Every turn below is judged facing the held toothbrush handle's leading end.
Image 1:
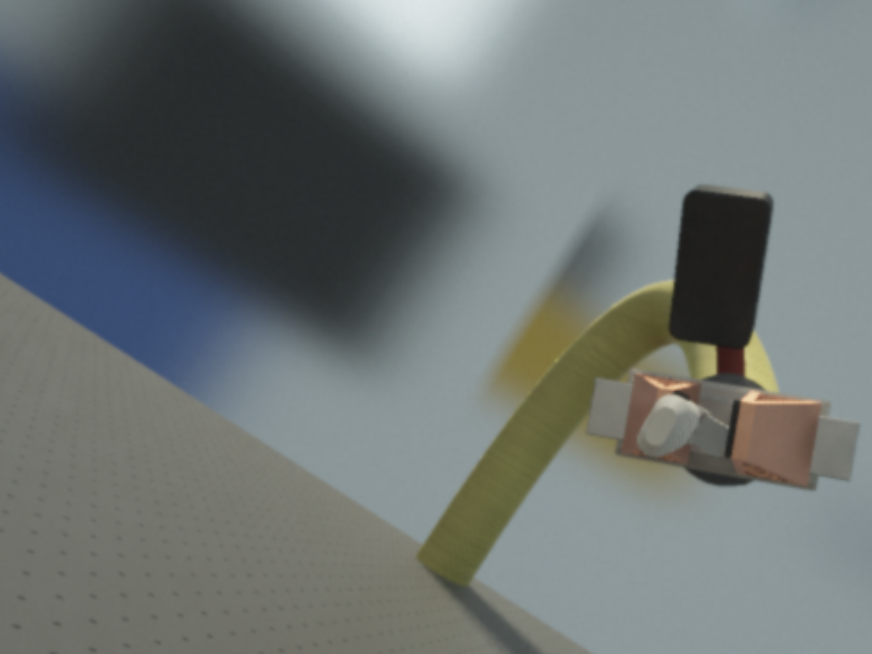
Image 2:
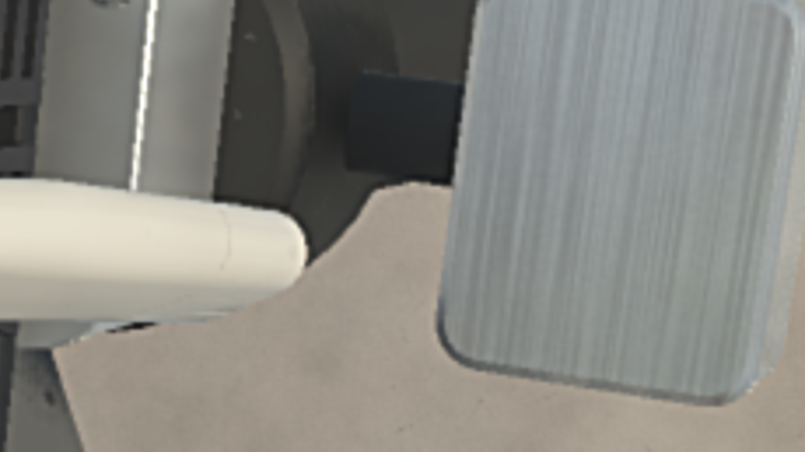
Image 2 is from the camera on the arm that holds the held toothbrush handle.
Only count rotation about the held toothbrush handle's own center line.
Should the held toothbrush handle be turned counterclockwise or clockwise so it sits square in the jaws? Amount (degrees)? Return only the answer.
Counterclockwise, 21°
